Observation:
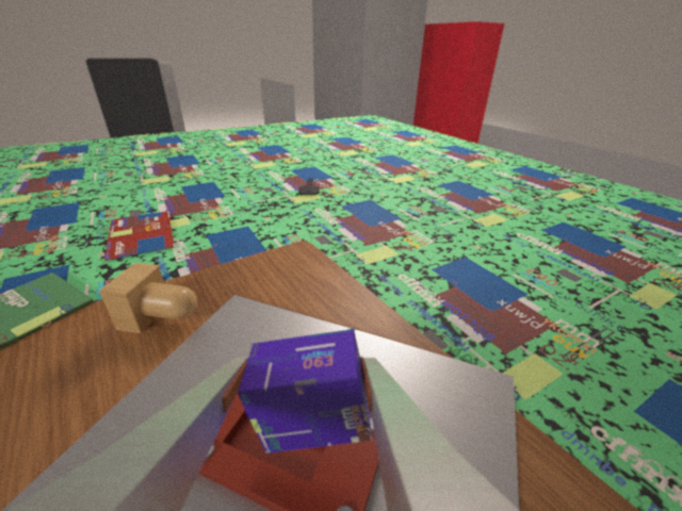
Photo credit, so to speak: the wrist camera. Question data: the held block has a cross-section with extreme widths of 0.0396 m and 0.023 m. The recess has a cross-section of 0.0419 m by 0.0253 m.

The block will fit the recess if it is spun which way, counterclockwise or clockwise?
clockwise

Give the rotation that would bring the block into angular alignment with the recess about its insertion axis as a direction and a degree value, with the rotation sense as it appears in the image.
clockwise 22.7 deg

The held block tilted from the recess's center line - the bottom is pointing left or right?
Right

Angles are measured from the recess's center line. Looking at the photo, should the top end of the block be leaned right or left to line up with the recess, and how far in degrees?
Right, 10.8°

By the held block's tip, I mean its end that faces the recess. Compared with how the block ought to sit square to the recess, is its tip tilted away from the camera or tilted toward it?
Toward it

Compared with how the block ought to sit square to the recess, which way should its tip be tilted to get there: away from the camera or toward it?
Away from the camera

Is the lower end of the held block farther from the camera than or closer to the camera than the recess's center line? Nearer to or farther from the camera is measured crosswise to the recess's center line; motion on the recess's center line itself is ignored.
Closer

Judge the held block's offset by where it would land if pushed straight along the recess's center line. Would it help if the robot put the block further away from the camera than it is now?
Yes

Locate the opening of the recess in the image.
(280, 433)

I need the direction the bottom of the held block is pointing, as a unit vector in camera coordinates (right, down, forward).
[0.18, 0.85, 0.49]

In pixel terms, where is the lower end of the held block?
(320, 419)

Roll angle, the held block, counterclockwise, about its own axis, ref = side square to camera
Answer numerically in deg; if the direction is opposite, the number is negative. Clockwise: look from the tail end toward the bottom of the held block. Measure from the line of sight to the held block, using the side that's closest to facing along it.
-18.6

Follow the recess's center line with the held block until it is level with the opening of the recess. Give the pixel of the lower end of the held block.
(321, 445)

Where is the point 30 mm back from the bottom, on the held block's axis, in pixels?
(302, 366)
